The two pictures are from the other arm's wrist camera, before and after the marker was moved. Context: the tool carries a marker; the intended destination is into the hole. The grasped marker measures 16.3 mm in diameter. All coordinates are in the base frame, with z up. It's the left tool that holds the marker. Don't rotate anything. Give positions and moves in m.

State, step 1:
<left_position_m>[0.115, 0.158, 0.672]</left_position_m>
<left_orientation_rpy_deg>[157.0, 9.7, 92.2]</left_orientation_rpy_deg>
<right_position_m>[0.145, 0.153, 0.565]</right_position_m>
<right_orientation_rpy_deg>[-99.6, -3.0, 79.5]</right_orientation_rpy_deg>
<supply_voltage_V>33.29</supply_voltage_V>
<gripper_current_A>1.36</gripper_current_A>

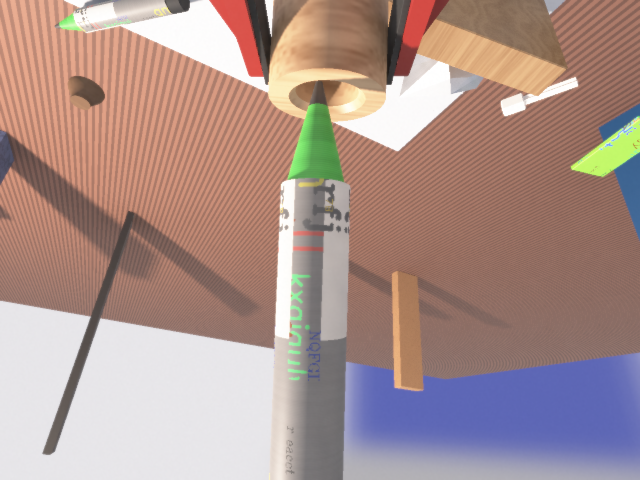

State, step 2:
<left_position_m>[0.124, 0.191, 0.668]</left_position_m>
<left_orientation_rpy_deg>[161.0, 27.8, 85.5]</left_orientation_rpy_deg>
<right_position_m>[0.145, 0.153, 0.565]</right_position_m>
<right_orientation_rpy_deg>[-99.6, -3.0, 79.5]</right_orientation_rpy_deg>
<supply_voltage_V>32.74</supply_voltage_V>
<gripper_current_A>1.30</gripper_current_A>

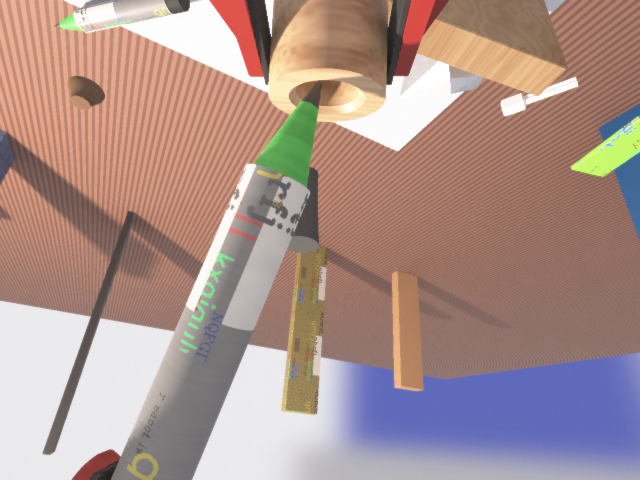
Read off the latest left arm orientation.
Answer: [161.0, 27.8, 85.5]
